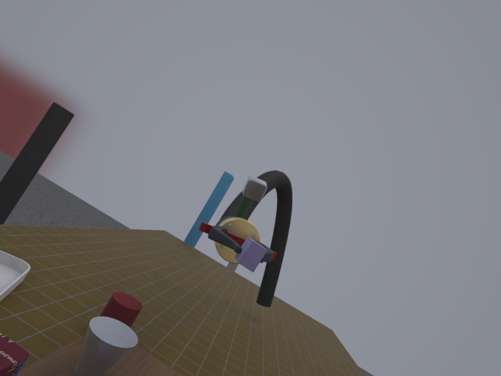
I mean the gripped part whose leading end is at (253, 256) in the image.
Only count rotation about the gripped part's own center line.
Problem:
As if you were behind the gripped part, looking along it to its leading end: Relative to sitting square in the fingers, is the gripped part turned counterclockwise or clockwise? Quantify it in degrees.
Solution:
counterclockwise, 11°
